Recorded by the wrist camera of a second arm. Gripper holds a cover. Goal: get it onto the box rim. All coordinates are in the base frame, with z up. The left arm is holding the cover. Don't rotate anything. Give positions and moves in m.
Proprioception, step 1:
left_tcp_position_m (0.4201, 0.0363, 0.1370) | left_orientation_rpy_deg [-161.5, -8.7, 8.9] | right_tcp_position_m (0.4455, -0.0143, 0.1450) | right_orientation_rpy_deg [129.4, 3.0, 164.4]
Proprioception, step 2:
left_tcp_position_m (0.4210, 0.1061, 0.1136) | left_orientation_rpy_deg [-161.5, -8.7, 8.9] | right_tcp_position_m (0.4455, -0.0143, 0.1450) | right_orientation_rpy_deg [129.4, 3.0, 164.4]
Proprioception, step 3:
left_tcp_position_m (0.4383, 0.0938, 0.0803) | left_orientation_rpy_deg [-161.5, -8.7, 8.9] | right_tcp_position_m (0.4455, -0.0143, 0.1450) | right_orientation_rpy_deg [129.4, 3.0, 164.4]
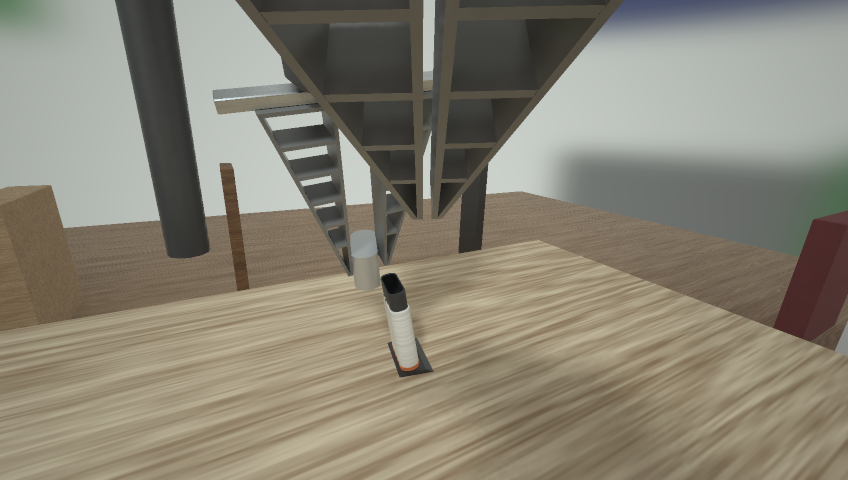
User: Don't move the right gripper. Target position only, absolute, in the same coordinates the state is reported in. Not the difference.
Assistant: (0.4455, -0.0143, 0.1450)
